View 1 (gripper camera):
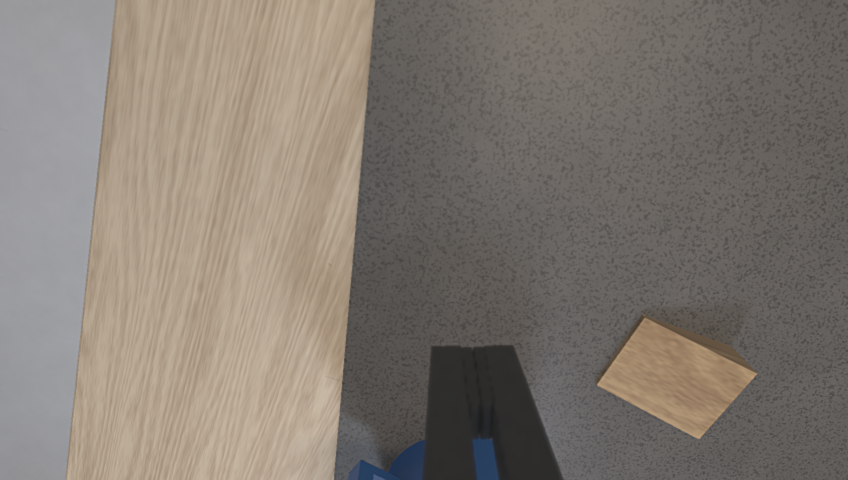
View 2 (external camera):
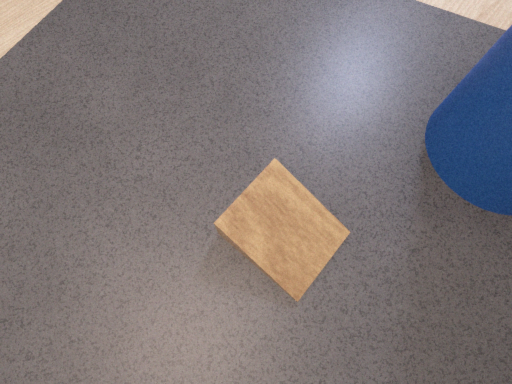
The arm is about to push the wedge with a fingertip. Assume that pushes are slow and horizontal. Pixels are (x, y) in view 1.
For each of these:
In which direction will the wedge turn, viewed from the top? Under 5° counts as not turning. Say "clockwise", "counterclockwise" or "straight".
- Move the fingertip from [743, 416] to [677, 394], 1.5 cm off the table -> clockwise
